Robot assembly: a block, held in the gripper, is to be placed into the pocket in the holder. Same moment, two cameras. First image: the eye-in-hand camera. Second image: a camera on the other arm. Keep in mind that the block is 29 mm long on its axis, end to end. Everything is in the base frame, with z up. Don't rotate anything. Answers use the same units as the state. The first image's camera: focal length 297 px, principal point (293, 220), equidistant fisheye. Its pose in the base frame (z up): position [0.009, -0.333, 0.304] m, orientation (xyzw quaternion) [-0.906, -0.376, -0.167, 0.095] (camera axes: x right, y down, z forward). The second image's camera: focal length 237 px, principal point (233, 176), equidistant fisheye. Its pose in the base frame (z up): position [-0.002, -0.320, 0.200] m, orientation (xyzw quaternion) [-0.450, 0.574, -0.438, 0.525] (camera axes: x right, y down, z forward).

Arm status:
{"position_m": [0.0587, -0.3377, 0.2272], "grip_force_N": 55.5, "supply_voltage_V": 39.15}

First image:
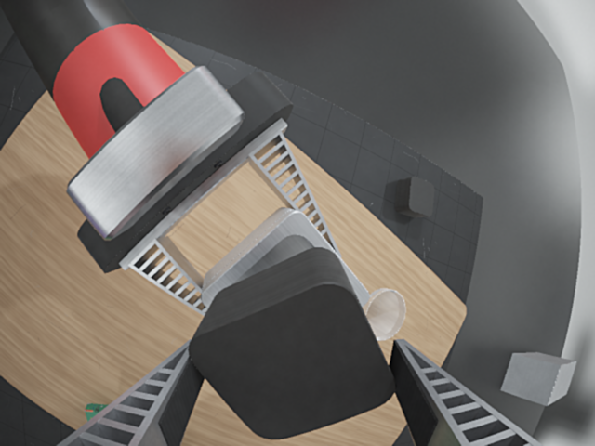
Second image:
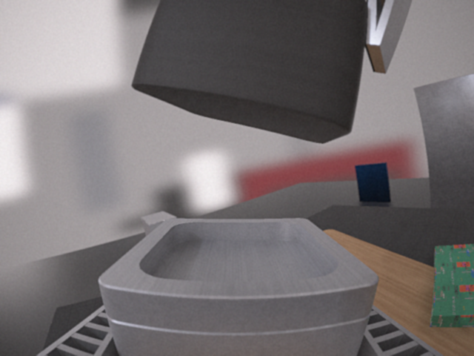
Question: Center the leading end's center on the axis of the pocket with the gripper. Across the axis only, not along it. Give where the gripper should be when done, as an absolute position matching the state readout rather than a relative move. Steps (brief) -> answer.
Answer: Now at [0.0587, -0.3377, 0.2272]
Move by [0.0076, 0.0015, 0.0003]
x: 0.0587 + 0.0076 = 0.0663
y: -0.3377 + 0.0015 = -0.3362
z: 0.2272 + 0.0003 = 0.2275
So: [0.0663, -0.3362, 0.2275]
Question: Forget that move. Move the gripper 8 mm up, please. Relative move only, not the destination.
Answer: [0.0000, 0.0000, 0.0080]
